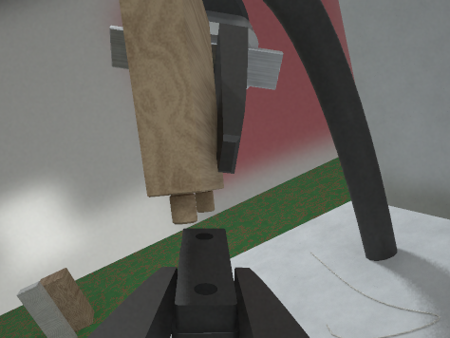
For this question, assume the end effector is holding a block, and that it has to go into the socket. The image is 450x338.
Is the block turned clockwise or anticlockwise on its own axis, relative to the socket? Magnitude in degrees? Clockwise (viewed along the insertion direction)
clockwise, 8 degrees
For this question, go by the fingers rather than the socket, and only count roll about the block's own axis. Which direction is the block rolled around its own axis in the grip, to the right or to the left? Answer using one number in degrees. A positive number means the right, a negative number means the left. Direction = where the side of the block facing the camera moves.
-11
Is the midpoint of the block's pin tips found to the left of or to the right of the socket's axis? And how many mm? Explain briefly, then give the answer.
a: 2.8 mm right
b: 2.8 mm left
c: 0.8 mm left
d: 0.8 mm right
Leading end at [197, 216], socket at [205, 259]
Gap along the axis ≈ 16.6 mm
Pushed straight in, it lands at [197, 258]
Its miss has a component of 7.4 px to the left
Scale that way ≈ 2.66 px/mm
Offset = 7.4 / 2.66 = 2.8 mm
=> b
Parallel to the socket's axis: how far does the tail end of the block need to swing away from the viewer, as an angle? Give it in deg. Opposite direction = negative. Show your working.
If it were straight, the block would be seen about 70° from end-on
It's seen about 86° from end-on
Its tail end leans 86 - 70 = 16° away from the viewer, so its leading end points toward the viewer
=> -16
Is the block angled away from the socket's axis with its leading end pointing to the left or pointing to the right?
right
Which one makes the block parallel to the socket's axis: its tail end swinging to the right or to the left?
right
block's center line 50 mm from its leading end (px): [179, 58]
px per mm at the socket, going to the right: 2.7
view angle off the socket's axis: 64 degrees
